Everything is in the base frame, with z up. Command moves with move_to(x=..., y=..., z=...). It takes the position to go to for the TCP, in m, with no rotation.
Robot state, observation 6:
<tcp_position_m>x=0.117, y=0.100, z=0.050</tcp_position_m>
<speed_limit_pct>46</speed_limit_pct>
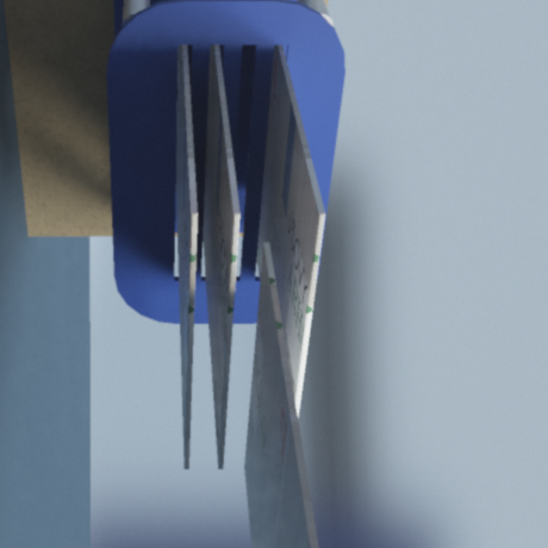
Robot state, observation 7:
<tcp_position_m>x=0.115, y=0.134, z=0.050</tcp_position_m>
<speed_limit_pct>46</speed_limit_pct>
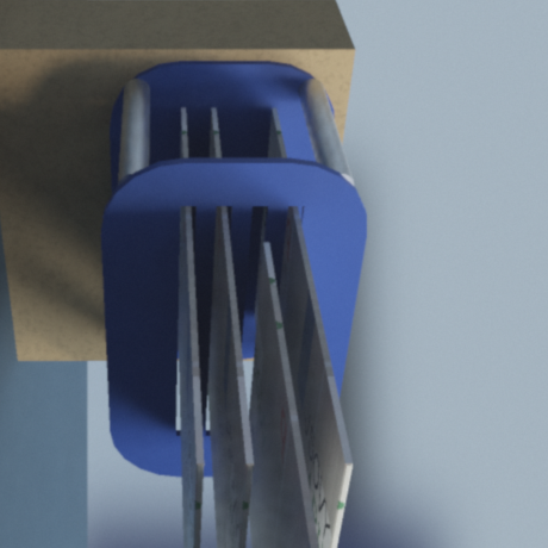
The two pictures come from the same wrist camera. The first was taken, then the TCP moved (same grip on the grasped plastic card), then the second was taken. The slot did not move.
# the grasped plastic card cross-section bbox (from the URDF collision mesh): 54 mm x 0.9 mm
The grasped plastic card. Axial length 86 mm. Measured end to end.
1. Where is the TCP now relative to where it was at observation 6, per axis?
x=-0.002, y=0.034, z=0.000
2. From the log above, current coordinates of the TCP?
x=0.115, y=0.134, z=0.050
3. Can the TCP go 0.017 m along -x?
move_to(x=0.098, y=0.134, z=0.050)
